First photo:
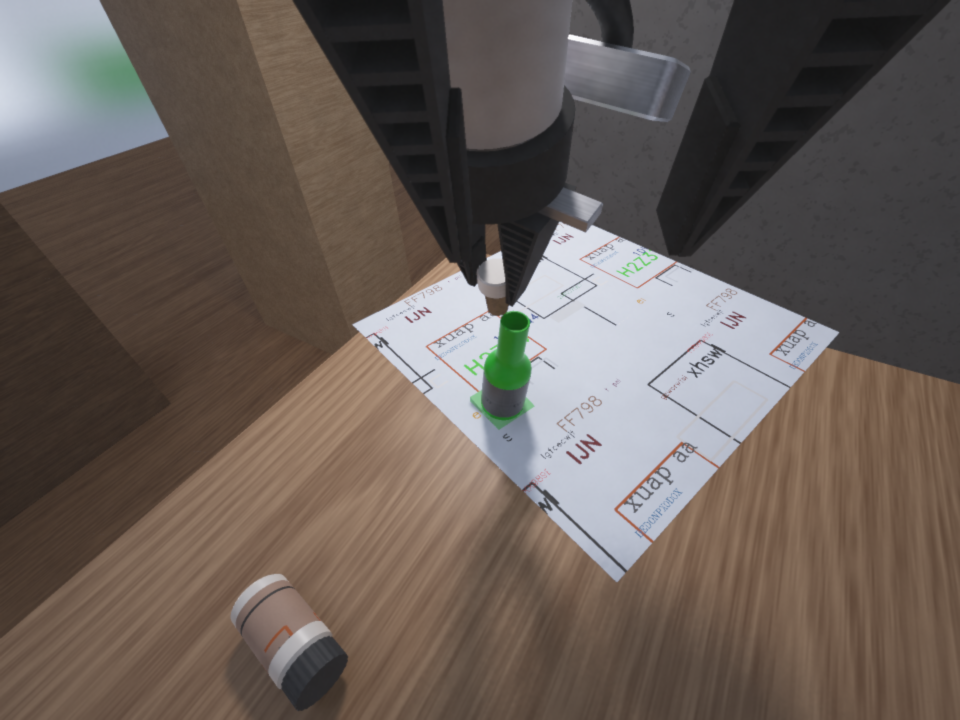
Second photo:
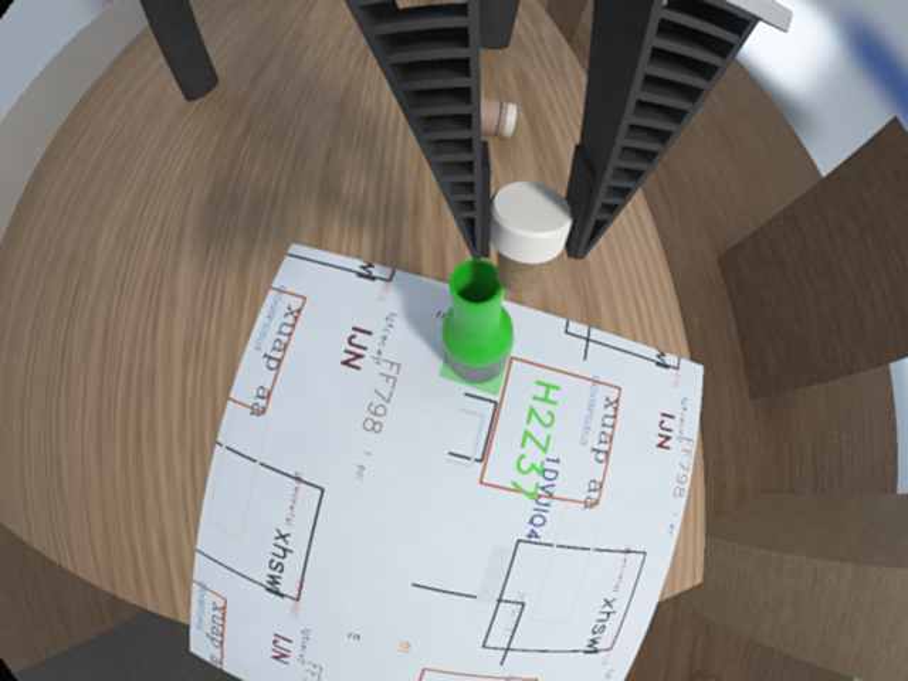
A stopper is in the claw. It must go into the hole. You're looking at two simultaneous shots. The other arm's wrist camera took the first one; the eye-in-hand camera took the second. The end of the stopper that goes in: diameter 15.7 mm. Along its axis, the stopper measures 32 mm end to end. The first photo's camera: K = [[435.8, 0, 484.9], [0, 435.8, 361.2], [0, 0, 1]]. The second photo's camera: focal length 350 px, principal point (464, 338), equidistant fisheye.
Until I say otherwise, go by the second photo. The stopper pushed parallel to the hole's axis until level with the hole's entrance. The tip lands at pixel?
(516, 281)
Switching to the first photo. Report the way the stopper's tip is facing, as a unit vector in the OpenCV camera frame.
[0.06, 0.55, 0.83]
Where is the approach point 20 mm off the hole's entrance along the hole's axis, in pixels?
(519, 297)
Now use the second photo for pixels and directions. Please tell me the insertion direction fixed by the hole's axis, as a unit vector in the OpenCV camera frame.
[0.04, 0.32, 0.95]
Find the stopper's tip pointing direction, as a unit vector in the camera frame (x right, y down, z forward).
[-0.01, 0.44, 0.90]
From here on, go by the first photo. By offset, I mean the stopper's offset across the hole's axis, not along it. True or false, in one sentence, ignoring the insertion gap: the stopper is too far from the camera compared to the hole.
True, it is too far from the camera.
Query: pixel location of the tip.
(497, 307)
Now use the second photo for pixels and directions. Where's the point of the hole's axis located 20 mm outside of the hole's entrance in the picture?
(476, 249)
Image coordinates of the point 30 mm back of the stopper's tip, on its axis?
(531, 209)
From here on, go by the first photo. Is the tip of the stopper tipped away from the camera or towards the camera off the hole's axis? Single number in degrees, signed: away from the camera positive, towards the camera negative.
5.5
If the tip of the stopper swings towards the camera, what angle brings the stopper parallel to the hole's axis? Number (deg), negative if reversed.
5.5
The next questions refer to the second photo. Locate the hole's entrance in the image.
(476, 282)
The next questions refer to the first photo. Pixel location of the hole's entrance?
(515, 321)
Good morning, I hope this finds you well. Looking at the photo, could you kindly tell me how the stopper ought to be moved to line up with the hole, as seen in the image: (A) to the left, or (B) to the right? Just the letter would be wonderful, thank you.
B
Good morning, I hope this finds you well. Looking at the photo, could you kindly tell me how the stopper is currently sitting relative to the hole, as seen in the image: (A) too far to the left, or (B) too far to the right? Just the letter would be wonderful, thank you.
A
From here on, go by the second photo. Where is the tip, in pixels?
(517, 276)
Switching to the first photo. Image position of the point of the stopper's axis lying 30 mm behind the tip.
(496, 273)
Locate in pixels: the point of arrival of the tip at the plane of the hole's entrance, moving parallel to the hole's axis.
(497, 311)
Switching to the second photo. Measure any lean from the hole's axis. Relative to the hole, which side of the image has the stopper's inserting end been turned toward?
Left
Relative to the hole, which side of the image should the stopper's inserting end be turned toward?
Right
